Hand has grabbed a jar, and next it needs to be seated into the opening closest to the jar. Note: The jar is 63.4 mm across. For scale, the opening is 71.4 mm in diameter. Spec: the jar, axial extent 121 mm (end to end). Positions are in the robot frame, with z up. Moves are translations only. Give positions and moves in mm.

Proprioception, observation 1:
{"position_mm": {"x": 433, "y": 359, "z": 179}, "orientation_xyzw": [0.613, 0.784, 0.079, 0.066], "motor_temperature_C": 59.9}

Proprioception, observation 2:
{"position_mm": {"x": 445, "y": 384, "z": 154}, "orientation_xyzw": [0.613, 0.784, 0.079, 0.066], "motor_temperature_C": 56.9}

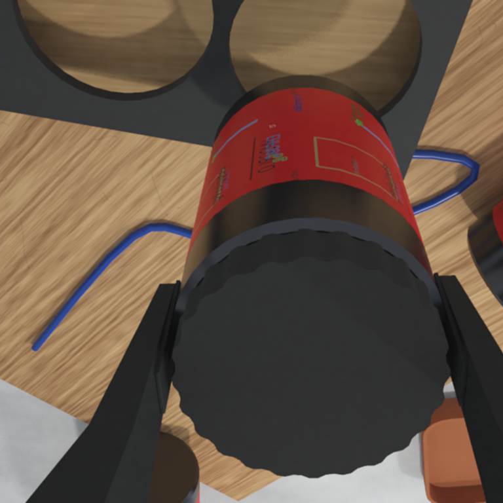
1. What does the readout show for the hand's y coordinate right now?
384
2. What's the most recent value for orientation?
[0.613, 0.784, 0.079, 0.066]
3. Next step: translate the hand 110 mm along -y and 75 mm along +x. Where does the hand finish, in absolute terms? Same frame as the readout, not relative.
{"x": 520, "y": 274, "z": 154}
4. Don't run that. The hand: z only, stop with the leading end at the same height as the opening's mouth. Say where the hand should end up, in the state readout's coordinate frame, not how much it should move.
{"x": 445, "y": 384, "z": 118}
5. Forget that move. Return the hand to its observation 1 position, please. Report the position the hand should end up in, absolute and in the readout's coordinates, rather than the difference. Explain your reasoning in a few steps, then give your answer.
Now at {"x": 445, "y": 384, "z": 154}
Move by {"x": -12, "y": -25, "z": 25}
x: 445 - 12 = 433
y: 384 - 25 = 359
z: 154 + 25 = 179
Answer: {"x": 433, "y": 359, "z": 179}
